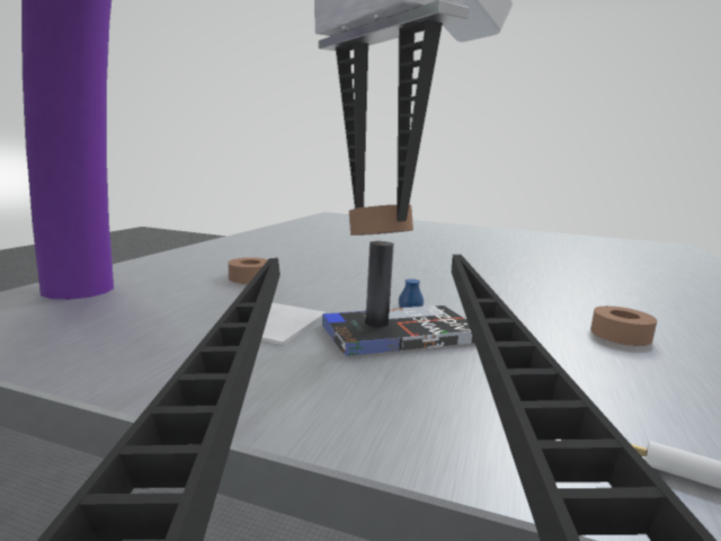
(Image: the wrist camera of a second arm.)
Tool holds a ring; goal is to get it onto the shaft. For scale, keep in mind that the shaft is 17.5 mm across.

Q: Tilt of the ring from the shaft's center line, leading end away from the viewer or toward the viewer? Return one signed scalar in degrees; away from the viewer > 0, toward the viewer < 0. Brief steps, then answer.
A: If it were straight, the ring would be seen about 81° from end-on
It's seen about 92° from end-on
Its tail end leans 92 - 81 = 11° away from the viewer, so its leading end points toward the viewer
Answer: -11
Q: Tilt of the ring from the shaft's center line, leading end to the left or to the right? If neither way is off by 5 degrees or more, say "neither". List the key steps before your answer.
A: Leading end at (381, 233)
10 mm back along its center line: (380, 218)
If it were straight, that would be at (382, 218)
The difference has a component of 2.0 px to the left
At about 1.44 px/mm, that's 2.0 / 1.44 = 1.4 mm
Its tail end leans asin(1.4 / 10) = 8° that way, so its leading end points to the right
Answer: right
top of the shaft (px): (381, 243)
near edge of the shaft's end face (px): (381, 245)
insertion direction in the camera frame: [-0.05, 0.97, 0.25]
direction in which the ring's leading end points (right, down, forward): [0.08, 0.99, 0.06]
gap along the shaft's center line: 7.3 mm
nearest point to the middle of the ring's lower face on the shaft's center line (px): (382, 232)
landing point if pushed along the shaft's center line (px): (381, 243)
